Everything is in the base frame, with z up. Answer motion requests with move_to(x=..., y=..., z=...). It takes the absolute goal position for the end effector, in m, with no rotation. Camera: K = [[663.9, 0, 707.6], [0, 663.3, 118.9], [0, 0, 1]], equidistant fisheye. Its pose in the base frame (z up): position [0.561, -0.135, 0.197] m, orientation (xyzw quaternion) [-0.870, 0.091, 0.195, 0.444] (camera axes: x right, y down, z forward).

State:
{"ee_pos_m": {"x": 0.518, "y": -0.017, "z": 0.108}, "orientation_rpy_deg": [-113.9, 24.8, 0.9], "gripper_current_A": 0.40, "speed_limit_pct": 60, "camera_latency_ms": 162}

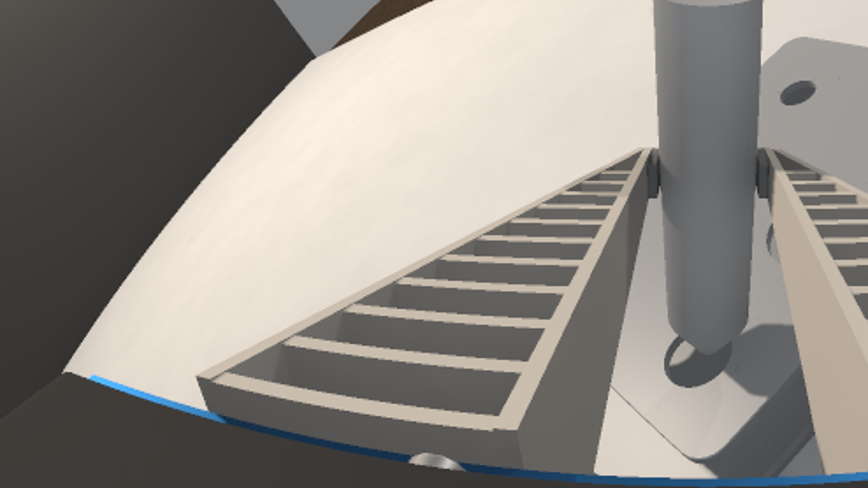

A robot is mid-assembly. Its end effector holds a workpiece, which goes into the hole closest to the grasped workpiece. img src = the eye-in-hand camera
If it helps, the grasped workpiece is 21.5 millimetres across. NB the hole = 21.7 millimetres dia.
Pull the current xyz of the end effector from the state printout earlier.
{"x": 0.518, "y": -0.017, "z": 0.108}
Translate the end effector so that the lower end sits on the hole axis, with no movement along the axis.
move_to(x=0.513, y=-0.017, z=0.108)
